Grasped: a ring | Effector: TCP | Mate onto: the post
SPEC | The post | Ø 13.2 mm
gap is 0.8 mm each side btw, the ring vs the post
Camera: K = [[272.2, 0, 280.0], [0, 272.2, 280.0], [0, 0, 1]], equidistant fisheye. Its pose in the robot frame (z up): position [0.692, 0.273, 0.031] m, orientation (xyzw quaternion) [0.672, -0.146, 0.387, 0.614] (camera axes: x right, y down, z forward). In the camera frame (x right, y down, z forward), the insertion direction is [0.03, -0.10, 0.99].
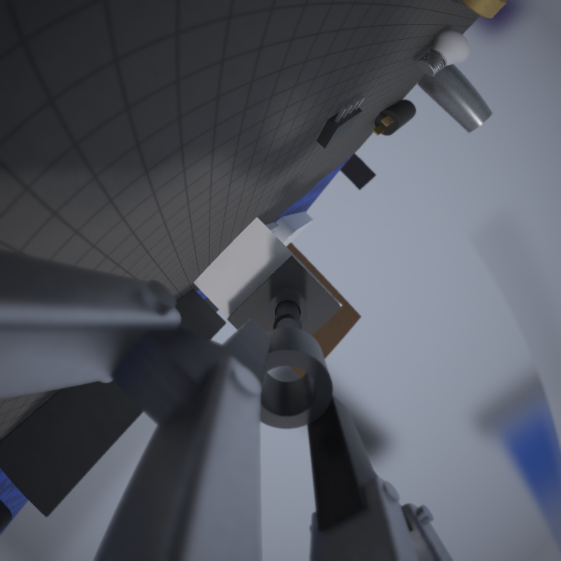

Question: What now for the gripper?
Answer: It's lined up and straight, so guide it straight on.

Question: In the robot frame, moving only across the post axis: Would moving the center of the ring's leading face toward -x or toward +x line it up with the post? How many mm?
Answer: 0.1 mm +x

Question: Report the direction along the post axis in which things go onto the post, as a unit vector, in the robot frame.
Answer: [0.43, -0.90, 0.00]

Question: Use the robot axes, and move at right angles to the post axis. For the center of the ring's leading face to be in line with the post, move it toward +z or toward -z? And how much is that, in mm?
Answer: 0.0 mm

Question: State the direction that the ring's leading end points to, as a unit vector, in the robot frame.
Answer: [0.42, -0.91, 0.00]

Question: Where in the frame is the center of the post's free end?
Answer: [287, 328]

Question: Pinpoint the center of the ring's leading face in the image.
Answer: [287, 361]

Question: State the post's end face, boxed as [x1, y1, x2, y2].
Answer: [276, 318, 298, 339]

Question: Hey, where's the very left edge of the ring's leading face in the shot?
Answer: [251, 360]

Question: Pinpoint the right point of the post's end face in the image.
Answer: [299, 329]

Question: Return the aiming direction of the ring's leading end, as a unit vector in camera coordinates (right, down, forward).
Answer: [0.03, -0.10, 0.99]

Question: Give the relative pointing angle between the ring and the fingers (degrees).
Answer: 0.2

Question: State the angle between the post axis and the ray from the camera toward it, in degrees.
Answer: 16.0

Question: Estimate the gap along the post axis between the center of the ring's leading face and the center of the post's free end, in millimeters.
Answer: 37.4

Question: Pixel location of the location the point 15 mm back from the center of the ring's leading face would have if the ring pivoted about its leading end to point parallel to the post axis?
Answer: [286, 382]
